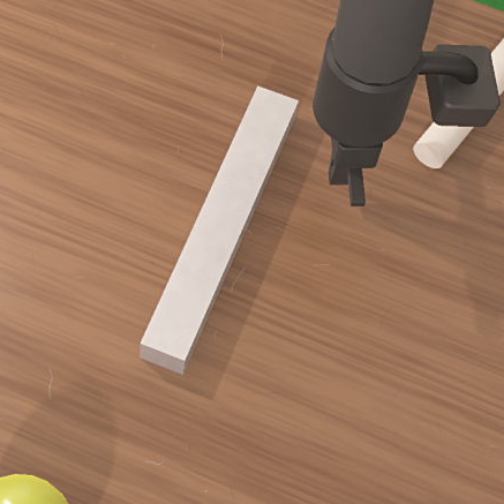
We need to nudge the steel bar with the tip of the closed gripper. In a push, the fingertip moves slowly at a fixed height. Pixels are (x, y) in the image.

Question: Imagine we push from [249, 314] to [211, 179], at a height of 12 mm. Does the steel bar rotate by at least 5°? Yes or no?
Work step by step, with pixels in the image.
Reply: In the image, it goes mostly up.
The center of mass is at [221, 225].
The push's line passes through the center of mass.
Pushing up, through the center of mass, slides it with almost no turn.
Answer: No
